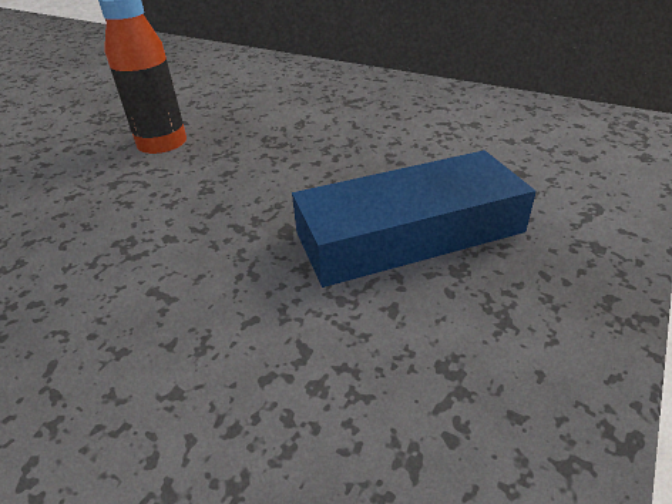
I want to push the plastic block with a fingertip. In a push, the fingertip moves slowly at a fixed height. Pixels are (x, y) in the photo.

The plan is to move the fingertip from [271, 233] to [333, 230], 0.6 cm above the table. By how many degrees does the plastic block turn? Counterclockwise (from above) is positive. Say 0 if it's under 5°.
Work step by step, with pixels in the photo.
In the photo, it goes mostly right.
The center of mass is at [410, 212]. Projected to the push's height, it's at [409, 225].
The push's line passes through the center of mass.
Pushing right, through the center of mass, slides it with almost no turn.
Answer: 0
